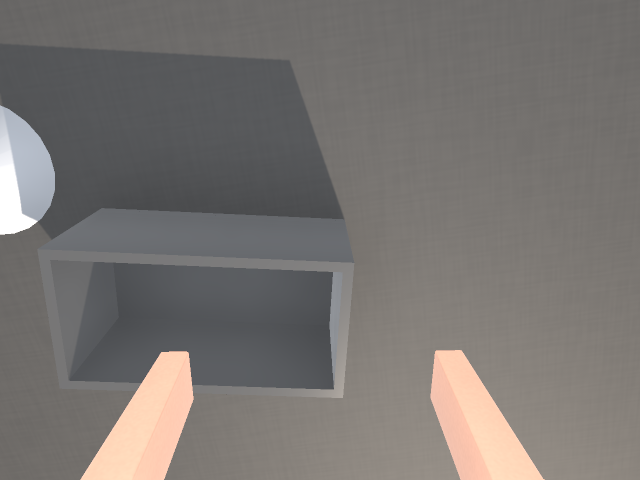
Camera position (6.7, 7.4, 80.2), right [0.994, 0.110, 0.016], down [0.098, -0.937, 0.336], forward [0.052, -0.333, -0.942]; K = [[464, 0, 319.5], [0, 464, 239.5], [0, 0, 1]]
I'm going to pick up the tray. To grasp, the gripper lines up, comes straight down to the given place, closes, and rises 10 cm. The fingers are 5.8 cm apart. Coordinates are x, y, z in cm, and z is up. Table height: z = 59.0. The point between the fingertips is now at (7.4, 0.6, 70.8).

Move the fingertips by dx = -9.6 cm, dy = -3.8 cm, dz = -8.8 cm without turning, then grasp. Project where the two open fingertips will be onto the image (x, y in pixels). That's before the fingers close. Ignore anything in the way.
(16, 307) and (151, 307)

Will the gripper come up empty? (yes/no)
no

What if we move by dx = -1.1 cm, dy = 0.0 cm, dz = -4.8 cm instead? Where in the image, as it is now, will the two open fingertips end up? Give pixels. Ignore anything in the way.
(192, 286) and (365, 285)

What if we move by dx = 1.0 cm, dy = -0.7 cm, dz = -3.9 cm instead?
(250, 322) and (428, 321)

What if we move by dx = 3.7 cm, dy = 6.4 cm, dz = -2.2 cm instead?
(372, 111) and (609, 112)

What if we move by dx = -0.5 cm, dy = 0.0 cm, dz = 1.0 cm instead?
(157, 404) and (422, 402)

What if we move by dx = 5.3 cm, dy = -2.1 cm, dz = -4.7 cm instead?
(372, 358) and (534, 357)

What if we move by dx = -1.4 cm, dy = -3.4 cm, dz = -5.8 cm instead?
(191, 355) and (343, 354)
